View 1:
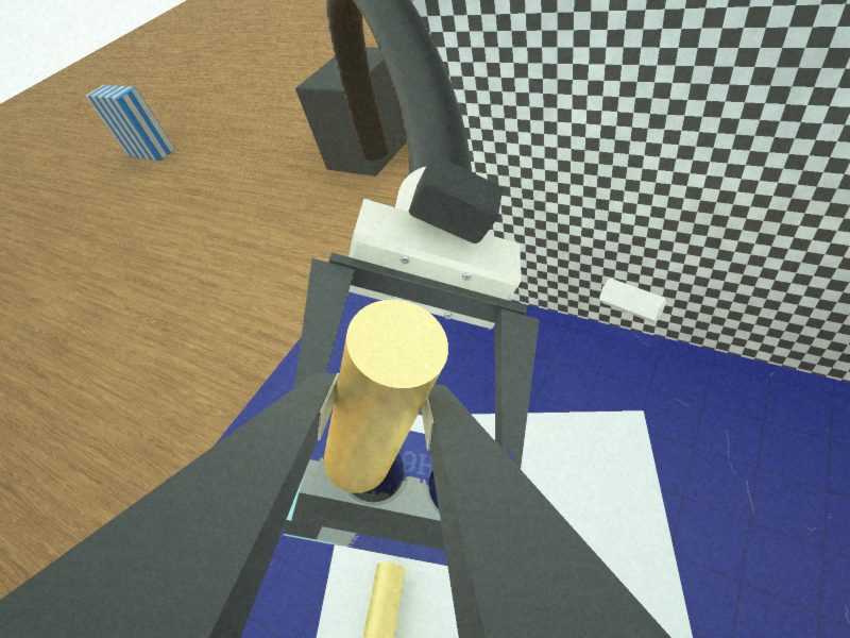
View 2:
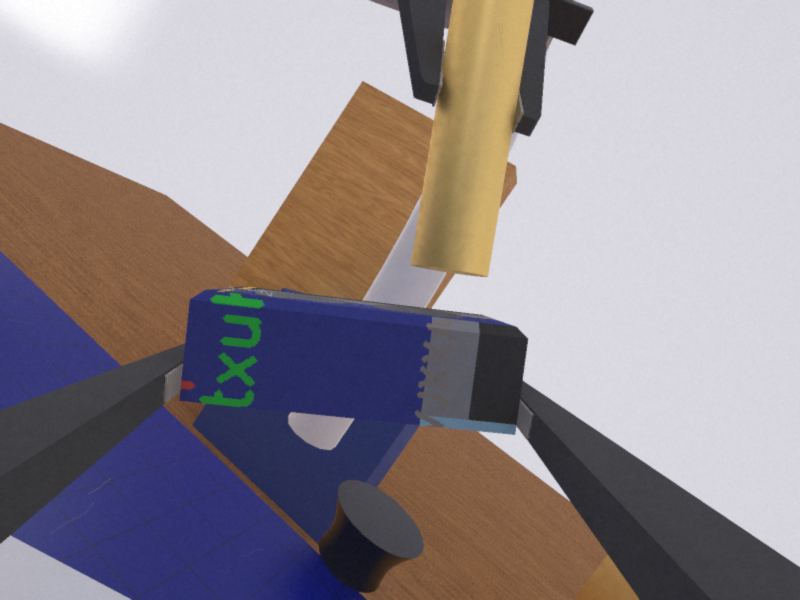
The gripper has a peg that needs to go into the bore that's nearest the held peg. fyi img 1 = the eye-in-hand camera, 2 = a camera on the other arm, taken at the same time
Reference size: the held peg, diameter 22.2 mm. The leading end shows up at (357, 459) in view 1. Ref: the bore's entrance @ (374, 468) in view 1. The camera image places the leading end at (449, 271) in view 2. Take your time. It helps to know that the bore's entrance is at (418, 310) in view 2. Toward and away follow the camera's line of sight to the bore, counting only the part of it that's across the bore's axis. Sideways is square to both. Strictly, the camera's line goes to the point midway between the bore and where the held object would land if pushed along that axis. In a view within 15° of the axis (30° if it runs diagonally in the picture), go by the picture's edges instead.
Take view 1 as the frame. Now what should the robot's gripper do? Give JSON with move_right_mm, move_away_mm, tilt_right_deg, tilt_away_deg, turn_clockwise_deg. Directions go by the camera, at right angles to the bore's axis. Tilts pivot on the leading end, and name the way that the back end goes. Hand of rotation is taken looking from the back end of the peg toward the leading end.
{"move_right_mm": 6.6, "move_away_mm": 4.5, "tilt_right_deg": 2, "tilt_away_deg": 1, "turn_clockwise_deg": 0}
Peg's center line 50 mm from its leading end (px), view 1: (379, 394)
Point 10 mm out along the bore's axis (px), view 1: (379, 458)
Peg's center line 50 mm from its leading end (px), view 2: (477, 94)
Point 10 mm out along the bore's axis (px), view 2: (422, 275)
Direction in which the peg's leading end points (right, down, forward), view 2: [-0.16, 0.99, 0.03]
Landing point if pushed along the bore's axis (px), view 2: (443, 313)
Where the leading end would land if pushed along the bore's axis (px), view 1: (352, 470)
